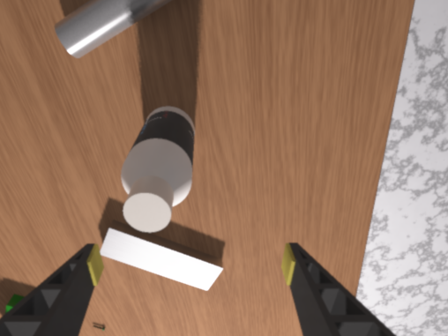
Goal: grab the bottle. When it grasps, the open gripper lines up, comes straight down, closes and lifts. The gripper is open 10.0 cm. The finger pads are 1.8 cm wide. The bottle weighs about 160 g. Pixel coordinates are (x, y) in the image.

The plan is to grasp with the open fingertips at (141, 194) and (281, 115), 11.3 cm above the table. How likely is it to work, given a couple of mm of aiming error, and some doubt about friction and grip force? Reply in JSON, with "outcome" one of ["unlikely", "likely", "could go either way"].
{"outcome": "unlikely"}
